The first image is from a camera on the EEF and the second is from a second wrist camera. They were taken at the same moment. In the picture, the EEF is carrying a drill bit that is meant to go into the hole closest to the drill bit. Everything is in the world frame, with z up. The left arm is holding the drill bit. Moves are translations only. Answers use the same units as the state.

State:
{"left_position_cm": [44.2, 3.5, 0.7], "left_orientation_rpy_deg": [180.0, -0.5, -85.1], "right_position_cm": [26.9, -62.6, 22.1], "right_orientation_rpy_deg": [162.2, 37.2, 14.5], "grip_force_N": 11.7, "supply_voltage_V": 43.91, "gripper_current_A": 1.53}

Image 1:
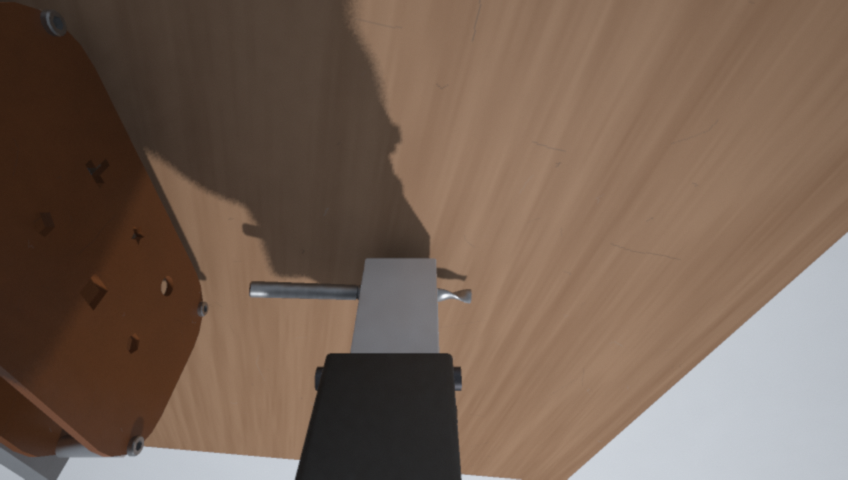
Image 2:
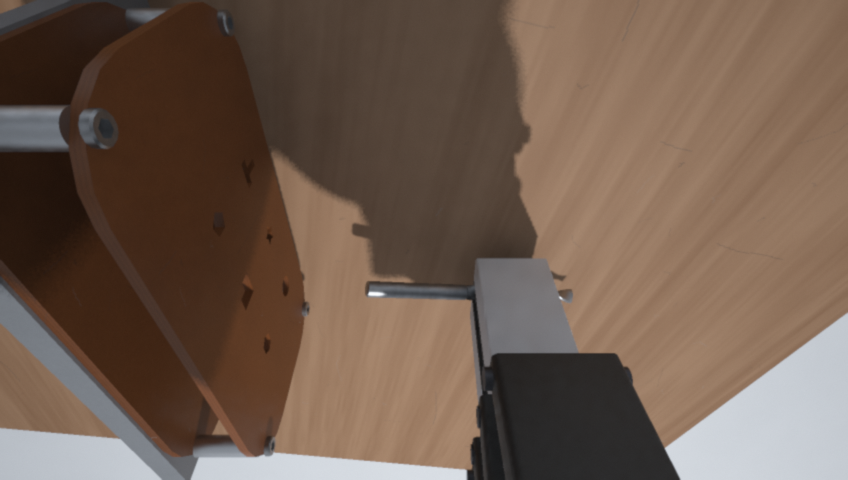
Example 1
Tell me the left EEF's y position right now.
3.5
